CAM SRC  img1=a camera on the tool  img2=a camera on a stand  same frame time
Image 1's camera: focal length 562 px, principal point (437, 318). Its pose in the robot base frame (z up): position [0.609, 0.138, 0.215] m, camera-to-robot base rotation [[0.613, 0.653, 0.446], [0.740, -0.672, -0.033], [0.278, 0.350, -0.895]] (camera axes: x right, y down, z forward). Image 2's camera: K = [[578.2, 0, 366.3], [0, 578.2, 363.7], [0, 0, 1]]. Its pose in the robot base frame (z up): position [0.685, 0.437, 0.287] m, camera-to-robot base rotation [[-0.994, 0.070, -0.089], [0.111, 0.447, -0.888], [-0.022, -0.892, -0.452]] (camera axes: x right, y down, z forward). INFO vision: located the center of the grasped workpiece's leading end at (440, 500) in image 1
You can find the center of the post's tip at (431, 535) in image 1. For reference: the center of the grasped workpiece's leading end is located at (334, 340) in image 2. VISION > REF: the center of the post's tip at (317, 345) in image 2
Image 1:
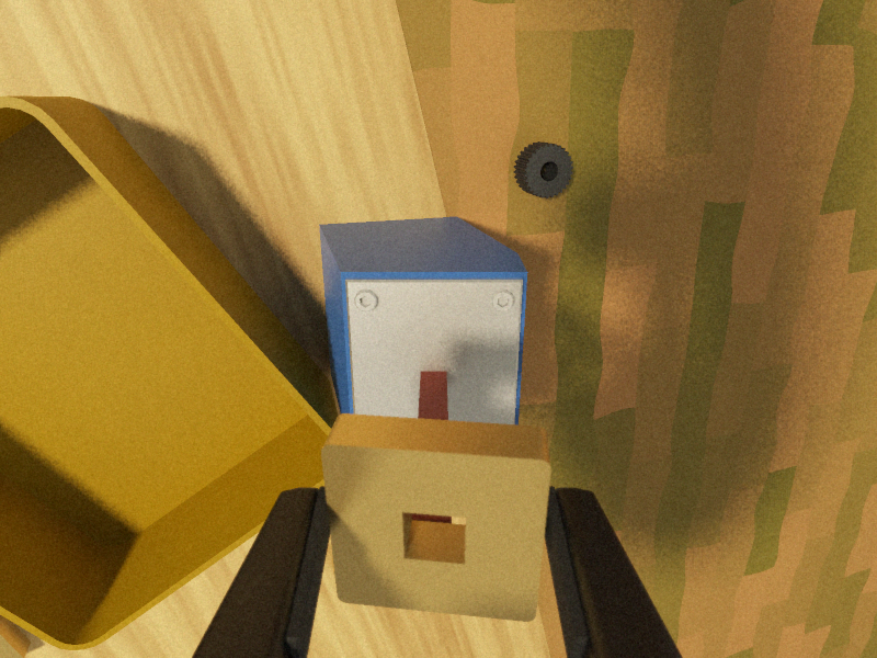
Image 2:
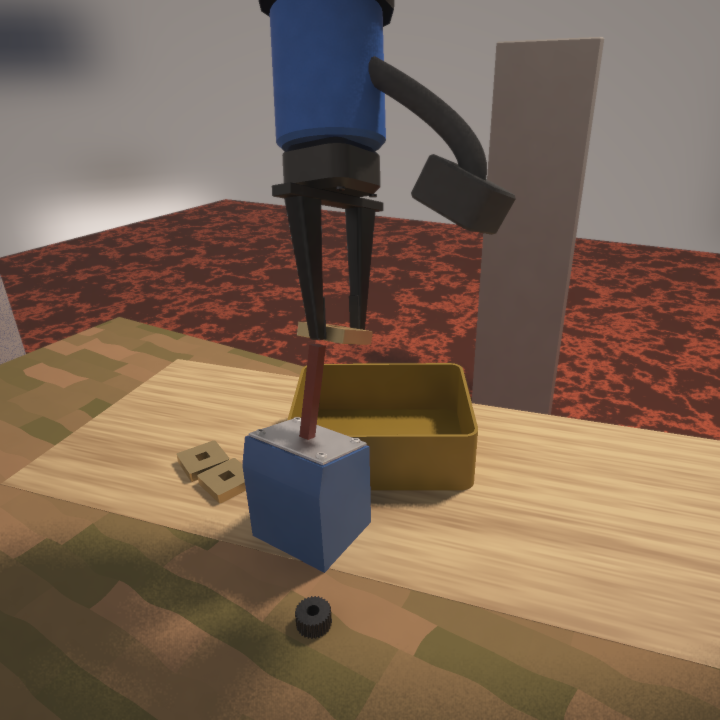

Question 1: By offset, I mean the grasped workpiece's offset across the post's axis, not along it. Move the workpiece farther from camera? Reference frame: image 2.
Yes
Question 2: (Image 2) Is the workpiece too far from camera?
No
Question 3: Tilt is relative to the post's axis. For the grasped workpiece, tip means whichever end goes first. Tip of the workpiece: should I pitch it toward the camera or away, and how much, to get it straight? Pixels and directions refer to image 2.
Away, 8°
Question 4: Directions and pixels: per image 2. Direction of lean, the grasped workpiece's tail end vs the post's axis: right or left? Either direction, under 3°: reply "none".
none
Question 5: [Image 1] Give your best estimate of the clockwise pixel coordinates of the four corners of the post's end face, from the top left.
(411, 519), (451, 519), (451, 550), (412, 550)
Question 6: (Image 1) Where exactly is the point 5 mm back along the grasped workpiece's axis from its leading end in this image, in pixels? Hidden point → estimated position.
(436, 522)
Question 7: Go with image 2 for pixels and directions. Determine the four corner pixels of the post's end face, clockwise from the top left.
(309, 344), (316, 343), (326, 345), (318, 347)
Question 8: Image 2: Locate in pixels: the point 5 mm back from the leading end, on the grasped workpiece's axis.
(335, 332)
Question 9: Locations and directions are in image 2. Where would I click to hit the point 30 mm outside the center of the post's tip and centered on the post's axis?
(323, 297)
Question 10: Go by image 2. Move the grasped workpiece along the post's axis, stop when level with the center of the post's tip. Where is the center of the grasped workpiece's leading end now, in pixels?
(333, 350)
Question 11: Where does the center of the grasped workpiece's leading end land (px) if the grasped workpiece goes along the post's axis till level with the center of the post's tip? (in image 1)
(439, 477)
